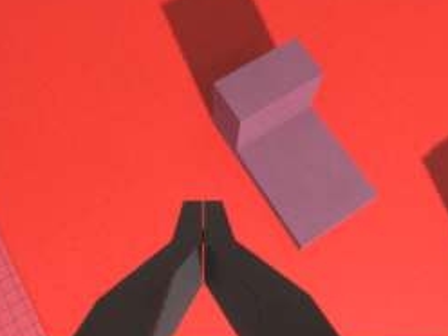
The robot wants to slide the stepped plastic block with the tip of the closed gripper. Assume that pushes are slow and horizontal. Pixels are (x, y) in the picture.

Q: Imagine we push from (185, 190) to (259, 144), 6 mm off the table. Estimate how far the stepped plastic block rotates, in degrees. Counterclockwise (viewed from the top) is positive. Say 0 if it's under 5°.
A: 0
